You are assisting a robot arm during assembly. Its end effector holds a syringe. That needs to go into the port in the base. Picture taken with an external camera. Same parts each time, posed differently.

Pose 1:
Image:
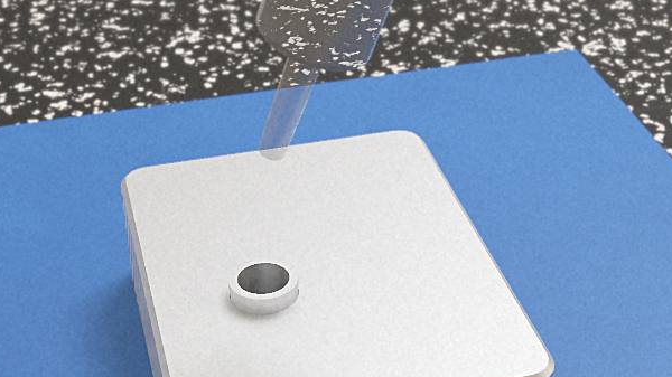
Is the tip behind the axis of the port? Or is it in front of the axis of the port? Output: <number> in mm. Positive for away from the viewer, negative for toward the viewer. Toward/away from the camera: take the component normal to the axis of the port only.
-2.5
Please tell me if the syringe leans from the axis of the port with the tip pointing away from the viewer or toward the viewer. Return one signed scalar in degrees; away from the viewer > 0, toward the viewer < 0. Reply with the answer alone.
+6.8
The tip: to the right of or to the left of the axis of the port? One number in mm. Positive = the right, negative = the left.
+2.3
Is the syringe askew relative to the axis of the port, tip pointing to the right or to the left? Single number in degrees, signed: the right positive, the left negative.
-18.6
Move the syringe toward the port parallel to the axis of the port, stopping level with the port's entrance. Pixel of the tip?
(278, 286)

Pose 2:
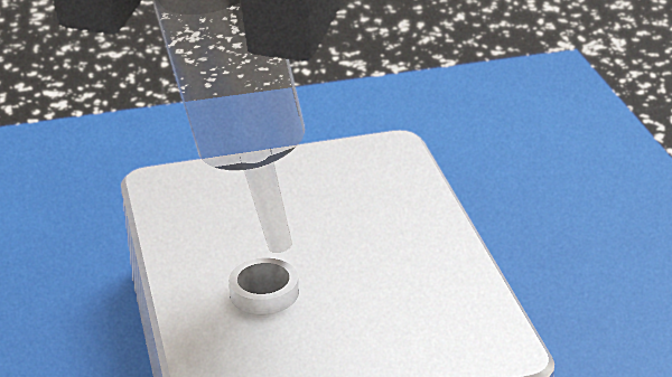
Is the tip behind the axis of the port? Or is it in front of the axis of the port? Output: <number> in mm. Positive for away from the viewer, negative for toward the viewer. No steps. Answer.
+5.7
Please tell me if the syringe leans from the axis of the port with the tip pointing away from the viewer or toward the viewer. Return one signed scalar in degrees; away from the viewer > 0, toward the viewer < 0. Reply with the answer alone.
+2.5
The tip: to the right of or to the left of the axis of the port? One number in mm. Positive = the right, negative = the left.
+2.9
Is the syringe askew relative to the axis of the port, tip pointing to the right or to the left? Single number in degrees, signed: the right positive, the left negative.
+9.5
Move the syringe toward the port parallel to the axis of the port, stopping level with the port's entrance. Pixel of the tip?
(280, 255)

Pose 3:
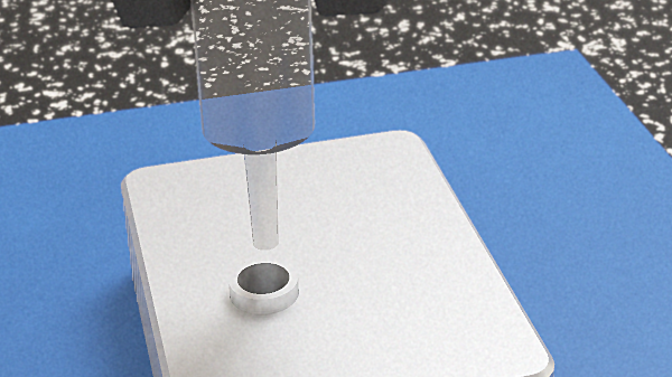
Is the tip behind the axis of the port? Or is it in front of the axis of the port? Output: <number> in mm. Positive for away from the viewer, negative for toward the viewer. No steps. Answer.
+0.3
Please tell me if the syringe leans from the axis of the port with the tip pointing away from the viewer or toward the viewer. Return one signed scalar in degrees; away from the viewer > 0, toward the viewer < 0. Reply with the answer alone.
0.0
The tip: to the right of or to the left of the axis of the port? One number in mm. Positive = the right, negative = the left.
+0.7
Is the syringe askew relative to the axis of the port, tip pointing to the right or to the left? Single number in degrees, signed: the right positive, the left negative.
0.0
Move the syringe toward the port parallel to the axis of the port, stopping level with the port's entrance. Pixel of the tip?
(267, 276)

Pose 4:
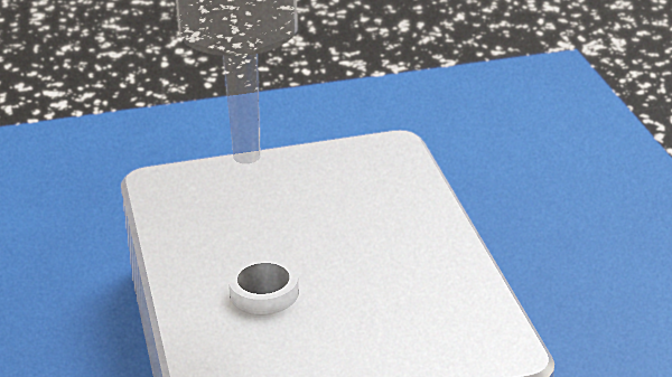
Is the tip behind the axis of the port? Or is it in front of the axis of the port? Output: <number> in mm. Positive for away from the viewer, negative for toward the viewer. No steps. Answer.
+0.2
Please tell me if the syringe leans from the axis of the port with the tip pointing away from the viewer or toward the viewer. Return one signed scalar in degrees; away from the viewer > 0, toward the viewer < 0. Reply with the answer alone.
0.0
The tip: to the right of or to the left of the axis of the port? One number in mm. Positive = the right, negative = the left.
-1.3
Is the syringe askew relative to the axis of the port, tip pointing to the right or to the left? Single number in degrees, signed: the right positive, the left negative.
0.0
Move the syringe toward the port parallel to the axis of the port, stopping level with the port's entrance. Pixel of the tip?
(255, 278)

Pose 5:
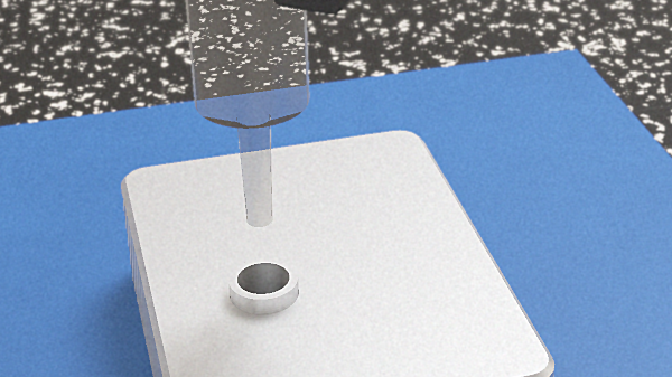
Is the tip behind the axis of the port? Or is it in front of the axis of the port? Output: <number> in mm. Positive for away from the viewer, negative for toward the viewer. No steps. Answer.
0.0
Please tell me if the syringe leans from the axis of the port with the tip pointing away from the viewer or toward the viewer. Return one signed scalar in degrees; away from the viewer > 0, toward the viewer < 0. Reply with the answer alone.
0.0
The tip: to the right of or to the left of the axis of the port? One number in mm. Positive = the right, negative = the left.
0.0
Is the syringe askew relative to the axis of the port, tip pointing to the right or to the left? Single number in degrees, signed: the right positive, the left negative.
0.0
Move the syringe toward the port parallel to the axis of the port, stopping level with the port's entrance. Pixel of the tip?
(263, 278)

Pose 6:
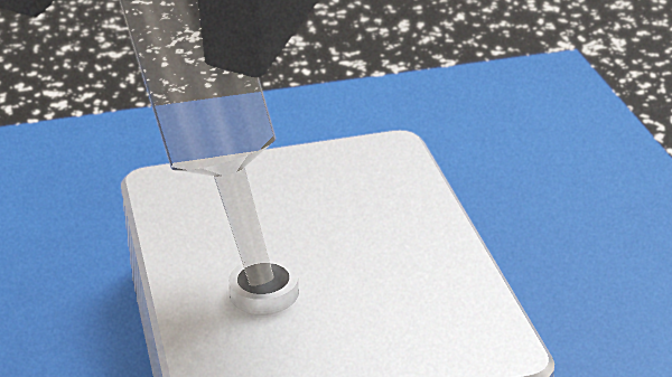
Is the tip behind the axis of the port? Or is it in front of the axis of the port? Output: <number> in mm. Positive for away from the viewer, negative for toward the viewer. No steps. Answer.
-1.9
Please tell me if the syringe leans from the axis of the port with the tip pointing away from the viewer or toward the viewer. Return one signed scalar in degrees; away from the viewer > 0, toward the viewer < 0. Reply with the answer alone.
-20.8
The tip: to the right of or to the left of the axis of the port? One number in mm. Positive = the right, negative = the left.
-0.3
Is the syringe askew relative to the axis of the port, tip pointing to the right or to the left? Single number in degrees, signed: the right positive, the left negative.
+12.4
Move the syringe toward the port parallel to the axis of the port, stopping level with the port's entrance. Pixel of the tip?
(261, 285)

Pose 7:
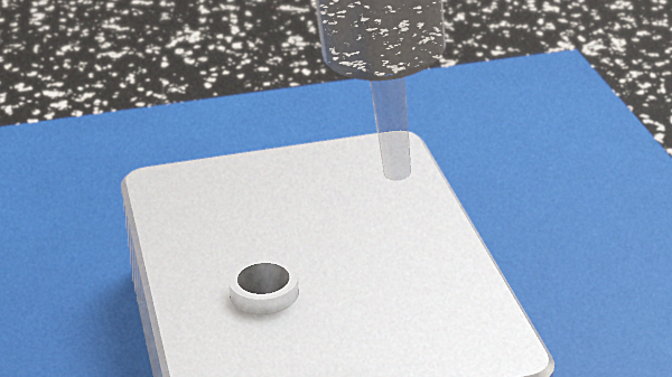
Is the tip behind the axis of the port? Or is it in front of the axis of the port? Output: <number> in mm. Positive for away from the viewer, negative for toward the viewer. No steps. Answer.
-9.1
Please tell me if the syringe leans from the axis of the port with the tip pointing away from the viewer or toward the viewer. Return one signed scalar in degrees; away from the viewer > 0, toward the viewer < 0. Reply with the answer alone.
+4.4
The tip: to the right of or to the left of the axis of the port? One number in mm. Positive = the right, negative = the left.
+20.5
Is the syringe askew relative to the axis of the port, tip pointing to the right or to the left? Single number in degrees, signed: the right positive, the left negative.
+5.3
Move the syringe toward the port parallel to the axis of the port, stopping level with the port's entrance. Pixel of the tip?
(396, 308)

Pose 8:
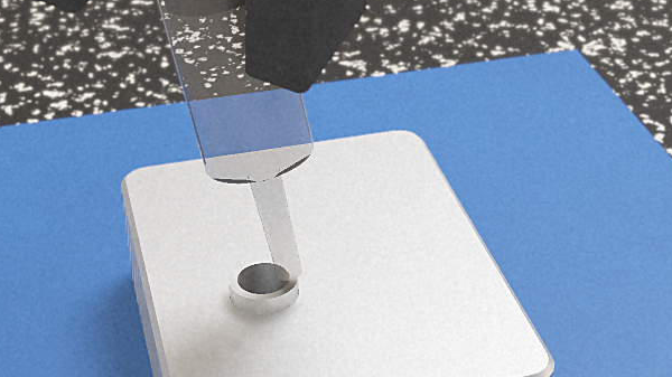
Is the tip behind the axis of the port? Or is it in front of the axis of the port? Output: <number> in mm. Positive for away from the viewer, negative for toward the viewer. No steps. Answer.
-1.2
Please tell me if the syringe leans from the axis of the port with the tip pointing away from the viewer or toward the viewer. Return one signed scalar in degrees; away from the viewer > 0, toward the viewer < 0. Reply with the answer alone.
-5.3
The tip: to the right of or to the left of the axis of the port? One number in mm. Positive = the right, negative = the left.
+4.2
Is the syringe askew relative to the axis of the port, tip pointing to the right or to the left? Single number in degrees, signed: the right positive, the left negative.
+9.9
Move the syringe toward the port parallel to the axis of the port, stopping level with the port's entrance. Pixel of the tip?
(290, 281)
